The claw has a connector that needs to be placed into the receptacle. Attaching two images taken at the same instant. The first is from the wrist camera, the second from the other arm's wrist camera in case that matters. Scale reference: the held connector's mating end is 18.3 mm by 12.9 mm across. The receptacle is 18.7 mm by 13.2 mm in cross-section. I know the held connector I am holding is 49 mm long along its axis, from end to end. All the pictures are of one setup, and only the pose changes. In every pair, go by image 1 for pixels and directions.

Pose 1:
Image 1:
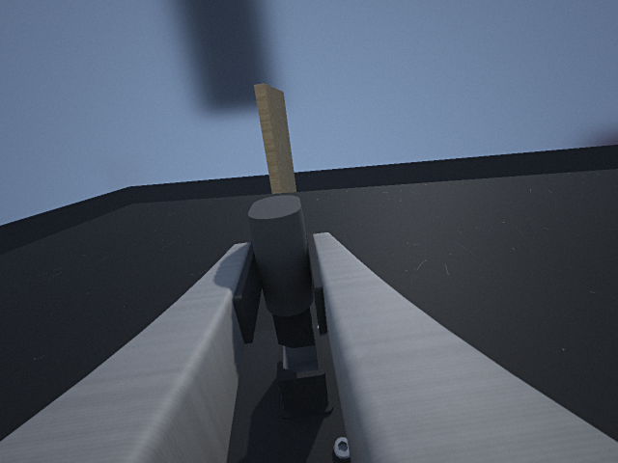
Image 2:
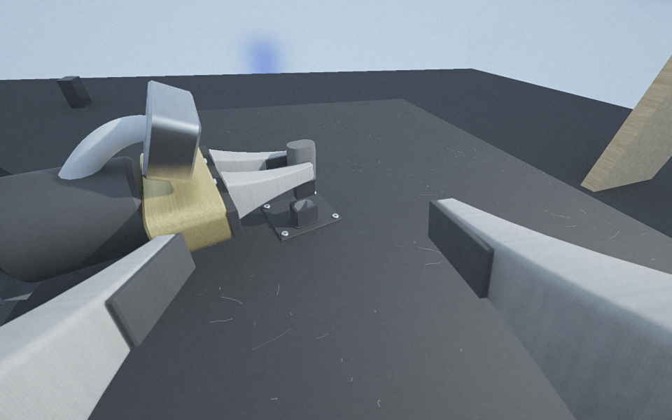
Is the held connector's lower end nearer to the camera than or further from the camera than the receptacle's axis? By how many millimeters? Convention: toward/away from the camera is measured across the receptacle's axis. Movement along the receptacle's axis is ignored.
0 mm

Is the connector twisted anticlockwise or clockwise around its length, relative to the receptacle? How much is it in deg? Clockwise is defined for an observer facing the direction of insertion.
0 degrees

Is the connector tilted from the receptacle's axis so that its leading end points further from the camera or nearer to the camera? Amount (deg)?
0 degrees

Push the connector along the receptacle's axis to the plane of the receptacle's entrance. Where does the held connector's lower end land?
(299, 351)

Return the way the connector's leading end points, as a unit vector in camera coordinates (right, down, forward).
[0.11, 0.92, 0.39]

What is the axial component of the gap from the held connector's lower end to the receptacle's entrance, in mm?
12

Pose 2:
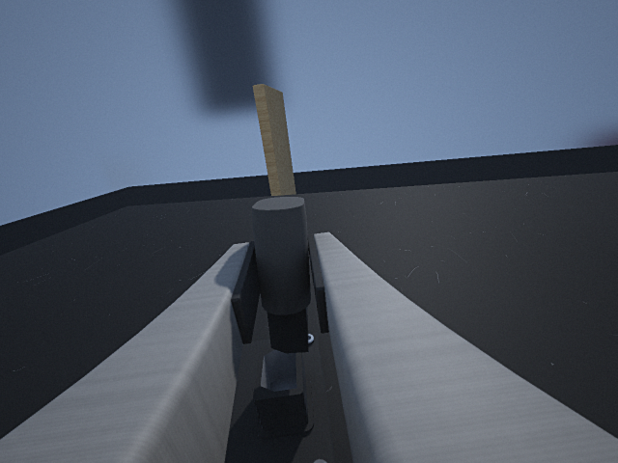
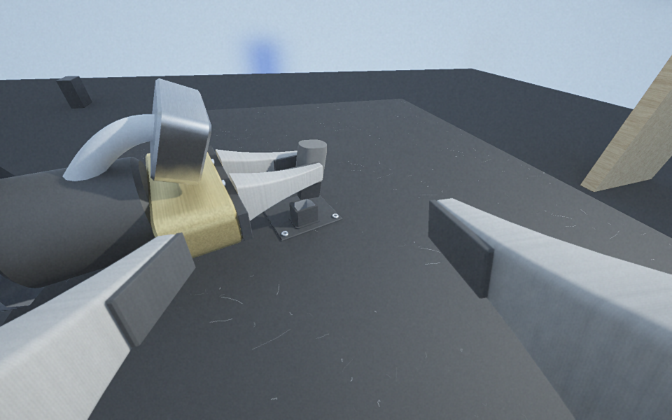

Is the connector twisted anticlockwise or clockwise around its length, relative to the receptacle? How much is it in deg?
3 degrees clockwise

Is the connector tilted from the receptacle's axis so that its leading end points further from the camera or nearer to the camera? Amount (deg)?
6 degrees nearer

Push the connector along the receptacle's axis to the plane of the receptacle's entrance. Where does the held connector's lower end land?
(296, 363)

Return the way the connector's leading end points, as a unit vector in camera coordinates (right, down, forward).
[0.05, 0.96, 0.28]

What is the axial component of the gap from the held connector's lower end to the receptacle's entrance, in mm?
15

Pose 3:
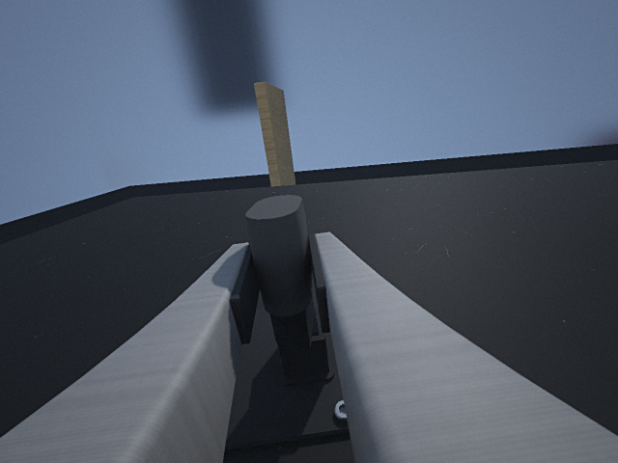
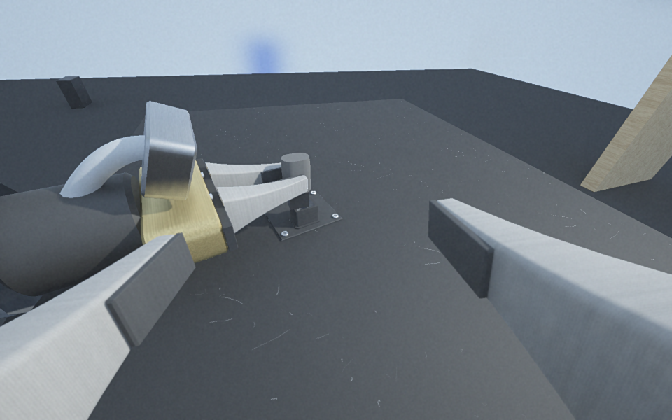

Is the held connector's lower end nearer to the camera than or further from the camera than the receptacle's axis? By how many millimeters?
5 mm nearer

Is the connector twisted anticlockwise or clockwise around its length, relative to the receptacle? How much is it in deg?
10 degrees clockwise

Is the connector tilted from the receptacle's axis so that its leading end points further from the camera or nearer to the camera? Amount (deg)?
0 degrees

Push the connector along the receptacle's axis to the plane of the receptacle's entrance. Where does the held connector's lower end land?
(296, 329)

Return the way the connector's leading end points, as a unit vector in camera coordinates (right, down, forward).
[0.11, 0.92, 0.39]

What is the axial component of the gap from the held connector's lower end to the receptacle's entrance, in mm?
0
